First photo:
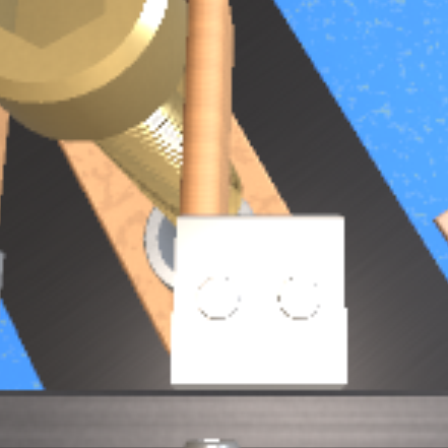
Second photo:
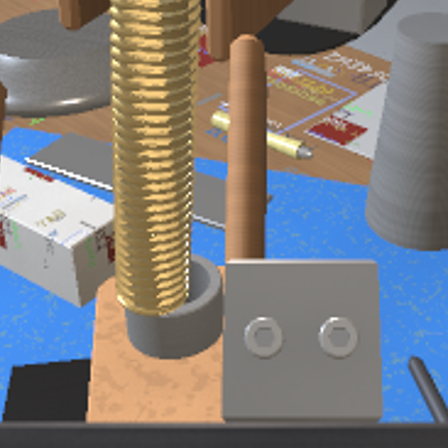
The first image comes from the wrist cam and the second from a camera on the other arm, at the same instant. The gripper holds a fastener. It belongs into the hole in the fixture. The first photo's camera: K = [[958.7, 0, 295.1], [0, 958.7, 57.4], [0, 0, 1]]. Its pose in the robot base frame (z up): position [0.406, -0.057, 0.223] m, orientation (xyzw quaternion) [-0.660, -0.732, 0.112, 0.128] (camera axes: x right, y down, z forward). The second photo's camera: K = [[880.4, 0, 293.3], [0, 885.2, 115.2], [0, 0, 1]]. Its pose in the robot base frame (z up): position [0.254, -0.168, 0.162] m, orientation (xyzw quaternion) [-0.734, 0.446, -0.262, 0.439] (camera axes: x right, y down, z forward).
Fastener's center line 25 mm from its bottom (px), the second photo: [153, 200]
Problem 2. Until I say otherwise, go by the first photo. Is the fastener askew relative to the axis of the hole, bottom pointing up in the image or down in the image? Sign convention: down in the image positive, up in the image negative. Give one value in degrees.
2
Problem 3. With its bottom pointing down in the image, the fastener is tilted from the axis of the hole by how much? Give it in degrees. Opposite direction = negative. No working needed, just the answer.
2
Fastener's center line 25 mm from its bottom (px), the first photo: [177, 160]
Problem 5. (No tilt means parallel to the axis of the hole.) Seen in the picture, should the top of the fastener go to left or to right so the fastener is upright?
right
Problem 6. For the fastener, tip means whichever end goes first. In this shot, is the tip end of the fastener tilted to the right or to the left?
It's tilted to the right.
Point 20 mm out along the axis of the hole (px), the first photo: [195, 218]
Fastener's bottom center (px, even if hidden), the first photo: [203, 195]
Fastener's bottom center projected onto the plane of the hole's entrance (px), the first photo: [204, 198]
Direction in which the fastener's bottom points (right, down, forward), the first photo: [0.09, 0.37, 0.92]
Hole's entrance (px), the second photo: [172, 281]
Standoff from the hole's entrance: 0.29 cm
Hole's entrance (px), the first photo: [201, 236]
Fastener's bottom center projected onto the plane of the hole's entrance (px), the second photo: [154, 301]
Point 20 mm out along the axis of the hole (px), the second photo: [165, 207]
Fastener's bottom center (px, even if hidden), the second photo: [152, 291]
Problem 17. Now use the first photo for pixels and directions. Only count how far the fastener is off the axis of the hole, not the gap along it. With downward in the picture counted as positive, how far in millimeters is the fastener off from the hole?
-7.4 mm
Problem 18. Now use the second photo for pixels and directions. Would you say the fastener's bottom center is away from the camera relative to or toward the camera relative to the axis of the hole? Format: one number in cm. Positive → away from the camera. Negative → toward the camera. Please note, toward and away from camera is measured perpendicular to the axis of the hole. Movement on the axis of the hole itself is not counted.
-0.60
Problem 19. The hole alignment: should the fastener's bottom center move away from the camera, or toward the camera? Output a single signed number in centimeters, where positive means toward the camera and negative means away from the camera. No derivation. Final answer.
-0.60
